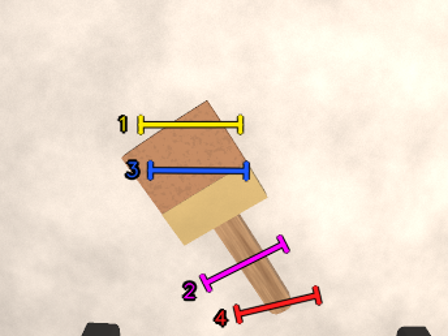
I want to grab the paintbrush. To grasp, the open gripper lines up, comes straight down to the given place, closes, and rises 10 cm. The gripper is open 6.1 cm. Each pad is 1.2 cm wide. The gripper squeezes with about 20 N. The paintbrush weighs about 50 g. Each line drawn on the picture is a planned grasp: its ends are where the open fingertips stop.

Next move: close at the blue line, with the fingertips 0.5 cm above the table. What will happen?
A finger hits the paintbrush on the way in.
